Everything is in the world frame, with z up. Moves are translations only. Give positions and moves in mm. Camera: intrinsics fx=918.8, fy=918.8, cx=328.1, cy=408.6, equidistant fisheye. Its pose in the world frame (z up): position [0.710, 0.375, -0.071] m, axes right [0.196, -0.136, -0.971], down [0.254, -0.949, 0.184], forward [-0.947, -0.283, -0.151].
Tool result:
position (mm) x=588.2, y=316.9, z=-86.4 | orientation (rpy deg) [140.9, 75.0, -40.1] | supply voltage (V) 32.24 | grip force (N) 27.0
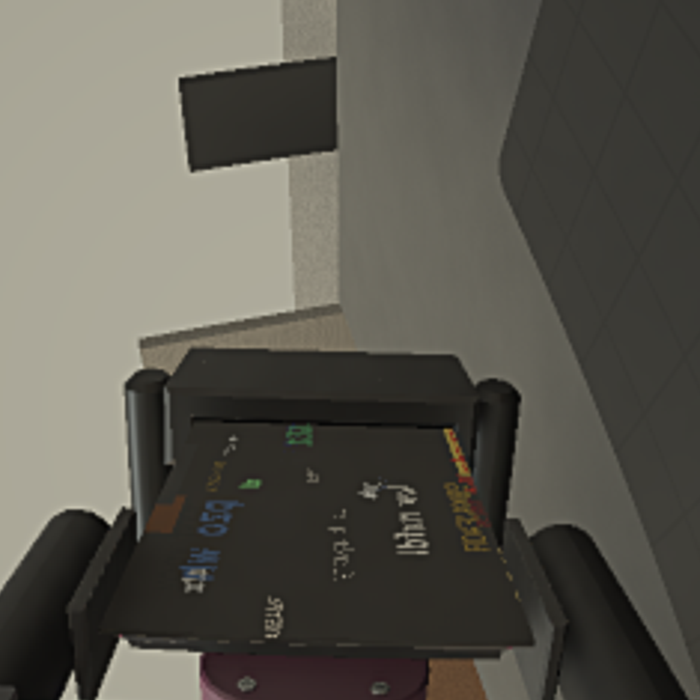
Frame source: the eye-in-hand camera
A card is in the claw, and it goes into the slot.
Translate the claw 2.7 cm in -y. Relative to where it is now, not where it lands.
x=0.0, y=-27.0, z=0.0
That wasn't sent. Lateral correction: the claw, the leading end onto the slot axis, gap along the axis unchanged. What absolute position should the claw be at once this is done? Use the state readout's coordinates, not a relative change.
x=588.2, y=316.9, z=-86.4
